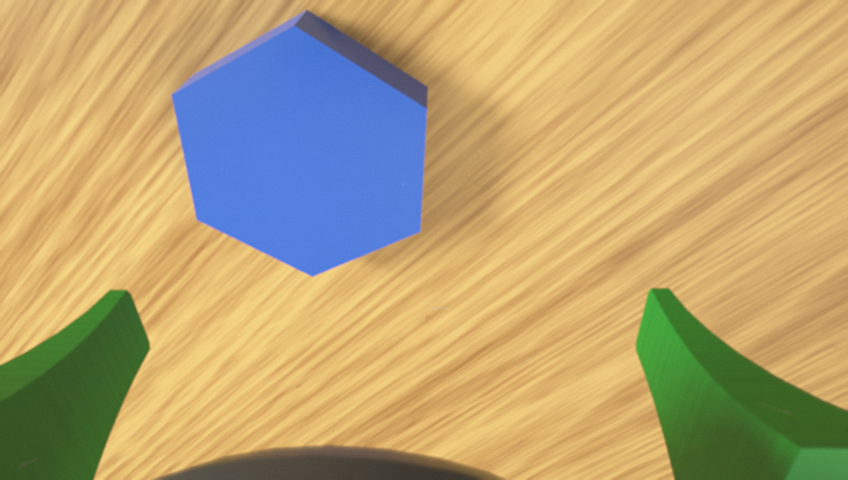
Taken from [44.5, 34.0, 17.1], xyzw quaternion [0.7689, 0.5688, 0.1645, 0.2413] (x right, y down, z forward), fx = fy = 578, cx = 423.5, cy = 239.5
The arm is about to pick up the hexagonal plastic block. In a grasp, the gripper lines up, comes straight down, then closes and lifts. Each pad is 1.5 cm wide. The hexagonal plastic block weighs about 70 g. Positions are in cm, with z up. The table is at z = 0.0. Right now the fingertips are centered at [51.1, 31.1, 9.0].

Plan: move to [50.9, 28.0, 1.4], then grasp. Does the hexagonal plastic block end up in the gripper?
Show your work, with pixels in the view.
Open fingertips: [155, 166] and [462, 163]
Their height above the table: 1.4 cm
Way in: clear.
The fingers overlap it by 0.4 cm from their tips.
Width at the pads: 7.1 cm
Once gripped, the pads press on it head-on.
Weight: about 70 g
Center of mass: [310, 154], 0.1 cm horizontally from the middle of where it's gripped
The pads can hold that.
Answer: Yes.

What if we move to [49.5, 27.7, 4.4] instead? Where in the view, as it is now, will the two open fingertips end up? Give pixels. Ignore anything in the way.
[67, 176] and [442, 173]

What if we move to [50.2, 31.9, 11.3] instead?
[90, 367] and [746, 367]
